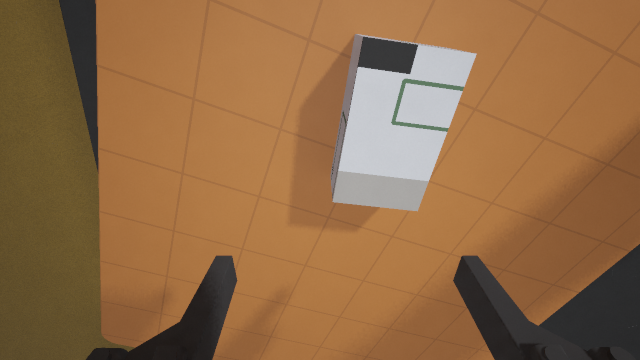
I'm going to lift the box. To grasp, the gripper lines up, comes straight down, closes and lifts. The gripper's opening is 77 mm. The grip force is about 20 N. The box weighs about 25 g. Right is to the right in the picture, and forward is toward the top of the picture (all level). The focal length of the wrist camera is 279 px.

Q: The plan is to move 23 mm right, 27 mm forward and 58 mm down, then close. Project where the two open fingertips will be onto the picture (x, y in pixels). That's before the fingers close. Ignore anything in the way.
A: (306, 135) and (467, 135)

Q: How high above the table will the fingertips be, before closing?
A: 21 mm

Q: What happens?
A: It's held firmly, and lifts cleanly.

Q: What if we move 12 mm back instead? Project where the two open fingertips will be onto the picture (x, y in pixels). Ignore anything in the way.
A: (239, 291) and (449, 291)

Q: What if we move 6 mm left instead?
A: (217, 268) and (439, 268)

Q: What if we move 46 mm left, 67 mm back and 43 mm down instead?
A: (193, 293) and (322, 293)
